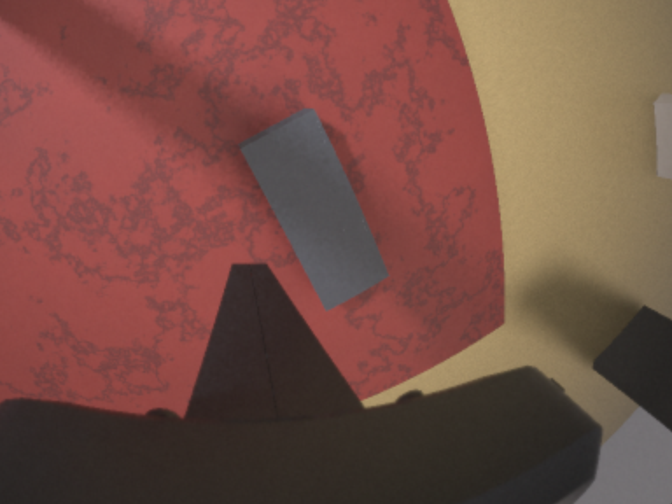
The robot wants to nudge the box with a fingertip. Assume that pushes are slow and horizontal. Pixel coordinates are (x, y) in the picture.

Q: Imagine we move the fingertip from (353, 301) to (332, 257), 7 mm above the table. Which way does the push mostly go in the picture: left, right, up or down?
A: up

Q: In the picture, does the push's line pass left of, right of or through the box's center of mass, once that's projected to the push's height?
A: Through it

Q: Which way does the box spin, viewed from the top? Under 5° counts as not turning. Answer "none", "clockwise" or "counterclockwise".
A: none
